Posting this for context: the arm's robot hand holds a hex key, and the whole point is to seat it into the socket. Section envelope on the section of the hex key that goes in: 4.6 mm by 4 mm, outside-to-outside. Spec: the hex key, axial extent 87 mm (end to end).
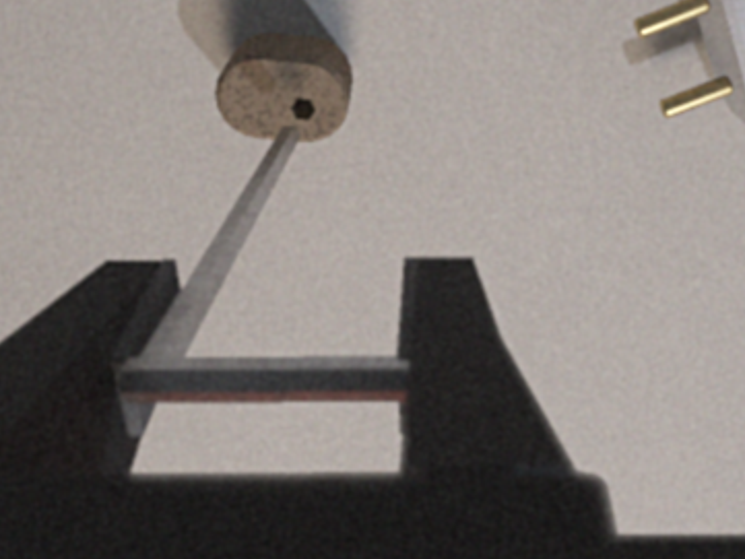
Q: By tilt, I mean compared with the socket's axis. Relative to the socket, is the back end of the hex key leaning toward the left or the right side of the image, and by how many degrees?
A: Toward the left side, 4 degrees
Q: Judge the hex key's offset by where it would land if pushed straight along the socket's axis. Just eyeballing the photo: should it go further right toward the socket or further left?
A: It should go further right.
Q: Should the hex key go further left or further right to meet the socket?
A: right
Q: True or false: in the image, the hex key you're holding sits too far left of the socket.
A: True
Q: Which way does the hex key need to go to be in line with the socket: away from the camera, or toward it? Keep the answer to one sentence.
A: It needs to go toward the camera.
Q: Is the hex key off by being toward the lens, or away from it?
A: Away from the lens, 3 mm.
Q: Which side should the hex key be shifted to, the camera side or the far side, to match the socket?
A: The camera side, 3 mm.
